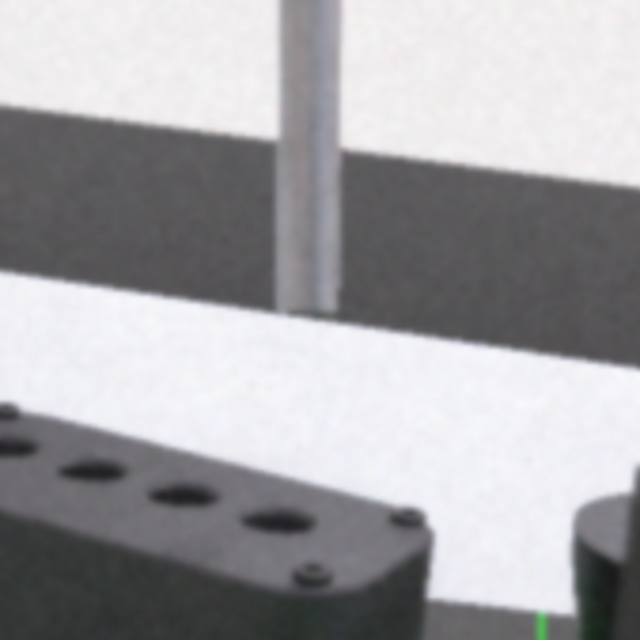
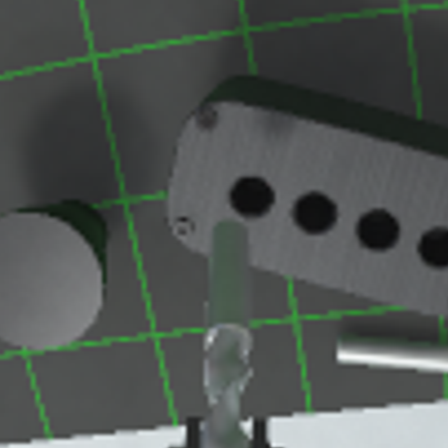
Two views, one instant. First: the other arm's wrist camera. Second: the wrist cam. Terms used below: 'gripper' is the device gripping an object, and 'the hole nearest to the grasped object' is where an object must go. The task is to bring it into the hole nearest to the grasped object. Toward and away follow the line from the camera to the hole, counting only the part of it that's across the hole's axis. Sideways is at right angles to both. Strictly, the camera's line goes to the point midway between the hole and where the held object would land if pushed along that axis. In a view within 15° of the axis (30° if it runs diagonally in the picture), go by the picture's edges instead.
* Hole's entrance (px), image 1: (277, 520)
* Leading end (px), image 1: (306, 314)
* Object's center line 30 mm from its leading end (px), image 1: (309, 57)
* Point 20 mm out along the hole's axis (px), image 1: (290, 367)
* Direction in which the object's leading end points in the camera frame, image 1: [-0.01, 0.98, 0.21]
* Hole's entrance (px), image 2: (251, 197)
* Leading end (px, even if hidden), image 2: (230, 234)
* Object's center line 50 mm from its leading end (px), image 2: (228, 379)
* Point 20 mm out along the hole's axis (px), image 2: (240, 223)
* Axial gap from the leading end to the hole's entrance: 0.0267 m
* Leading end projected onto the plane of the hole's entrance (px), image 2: (245, 198)
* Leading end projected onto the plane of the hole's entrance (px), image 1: (288, 521)
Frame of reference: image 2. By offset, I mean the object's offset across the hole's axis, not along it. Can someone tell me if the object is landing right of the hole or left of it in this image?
It's landing left of it.
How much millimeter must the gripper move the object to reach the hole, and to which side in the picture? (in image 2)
1.2 mm to the right
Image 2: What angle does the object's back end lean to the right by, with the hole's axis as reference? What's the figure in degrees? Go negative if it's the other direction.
9
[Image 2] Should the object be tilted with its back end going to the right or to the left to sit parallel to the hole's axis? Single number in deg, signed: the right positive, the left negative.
-9
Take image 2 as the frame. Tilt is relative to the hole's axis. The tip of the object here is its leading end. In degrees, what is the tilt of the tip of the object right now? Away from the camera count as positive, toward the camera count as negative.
-6°
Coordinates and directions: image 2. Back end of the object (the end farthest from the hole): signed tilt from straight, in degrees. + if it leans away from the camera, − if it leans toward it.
6°
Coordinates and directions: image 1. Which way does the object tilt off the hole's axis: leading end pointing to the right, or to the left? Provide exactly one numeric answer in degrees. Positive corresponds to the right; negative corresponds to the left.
4
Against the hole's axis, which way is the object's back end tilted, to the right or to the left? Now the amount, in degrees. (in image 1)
Left, 4°
